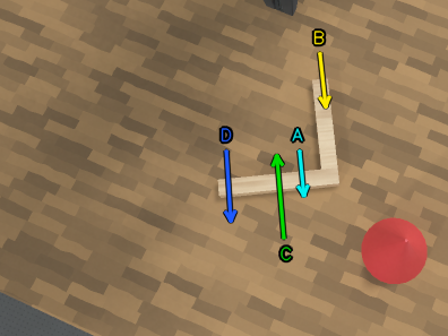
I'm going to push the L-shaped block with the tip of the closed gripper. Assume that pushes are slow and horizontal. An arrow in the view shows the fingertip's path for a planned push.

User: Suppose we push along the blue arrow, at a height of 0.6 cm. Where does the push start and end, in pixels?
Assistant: From (226, 151) to (230, 220)

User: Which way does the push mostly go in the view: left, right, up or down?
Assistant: down

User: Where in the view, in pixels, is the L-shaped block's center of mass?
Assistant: (299, 156)

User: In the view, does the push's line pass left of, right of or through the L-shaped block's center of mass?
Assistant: Left of it

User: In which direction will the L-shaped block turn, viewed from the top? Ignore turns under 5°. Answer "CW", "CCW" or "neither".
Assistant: CCW
